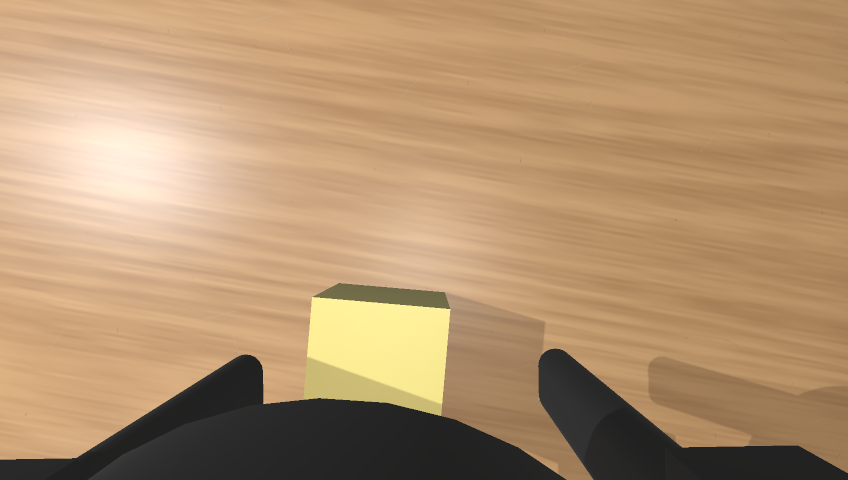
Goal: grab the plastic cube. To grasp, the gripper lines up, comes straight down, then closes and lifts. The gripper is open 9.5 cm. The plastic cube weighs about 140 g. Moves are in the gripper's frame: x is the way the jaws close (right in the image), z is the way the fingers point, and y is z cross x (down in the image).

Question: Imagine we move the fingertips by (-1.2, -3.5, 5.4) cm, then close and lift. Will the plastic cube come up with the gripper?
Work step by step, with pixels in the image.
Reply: Open fingertips: (279, 273) and (481, 269)
Their height above the table: 1.6 cm
Way in: clear.
The fingers overlap it by 3.8 cm from their tips.
They meet a corner or a slope.
That's too steep for friction to hold.
Answer: No.
